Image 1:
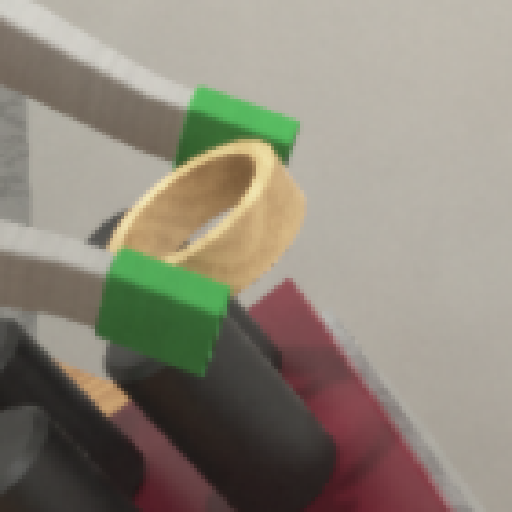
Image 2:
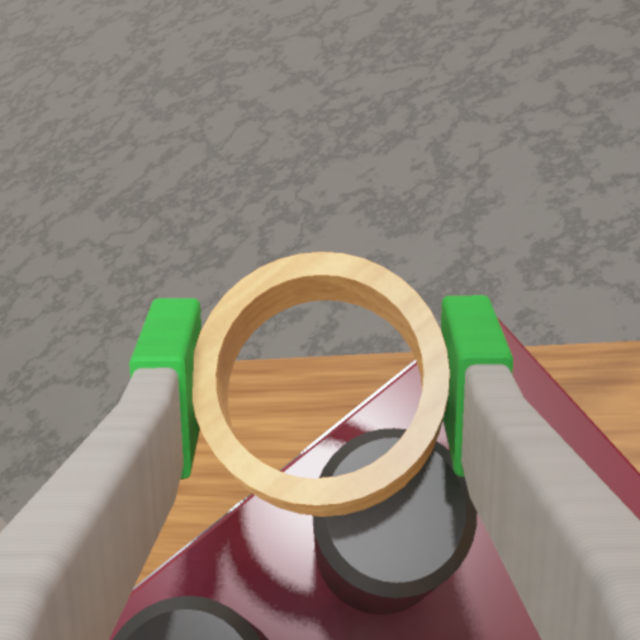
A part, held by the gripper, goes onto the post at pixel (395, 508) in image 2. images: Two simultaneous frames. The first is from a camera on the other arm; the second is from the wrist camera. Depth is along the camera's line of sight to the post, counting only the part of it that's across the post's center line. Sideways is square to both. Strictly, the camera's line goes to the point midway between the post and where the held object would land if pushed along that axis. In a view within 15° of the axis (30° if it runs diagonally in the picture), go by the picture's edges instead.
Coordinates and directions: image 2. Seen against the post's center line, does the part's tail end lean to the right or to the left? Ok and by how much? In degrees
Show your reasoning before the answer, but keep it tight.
Leading end at (324, 392)
10 mm back along its center line: (319, 375)
If it were straight, that would be at (324, 375)
The difference has a component of 4.6 px to the left
At about 6.92 px/mm, that's 4.6 / 6.92 = 0.7 mm
Its tail end leans asin(0.7 / 10) = 4° that way, so its leading end points to the right
Answer: left, 4°
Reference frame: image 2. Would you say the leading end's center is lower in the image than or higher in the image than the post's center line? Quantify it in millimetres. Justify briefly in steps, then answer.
Leading end at (324, 392), post at (395, 508)
Gap along the axis ≈ 4.1 mm
Pushed straight on, it lands at (324, 399)
Its miss has a component of 108.9 px toward the top of the picture
Scale that way ≈ 6.51 px/mm
Offset = 108.9 / 6.51 = 16.7 mm
Answer: higher, 16.7 mm
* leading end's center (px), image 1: (222, 251)
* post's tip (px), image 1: (150, 324)
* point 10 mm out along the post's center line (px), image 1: (119, 290)
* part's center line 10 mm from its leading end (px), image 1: (193, 212)
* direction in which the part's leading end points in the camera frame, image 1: [0.55, 0.71, 0.44]
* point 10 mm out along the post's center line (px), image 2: (399, 497)
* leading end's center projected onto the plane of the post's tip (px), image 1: (234, 266)
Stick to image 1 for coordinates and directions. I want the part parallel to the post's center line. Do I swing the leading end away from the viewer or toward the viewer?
away
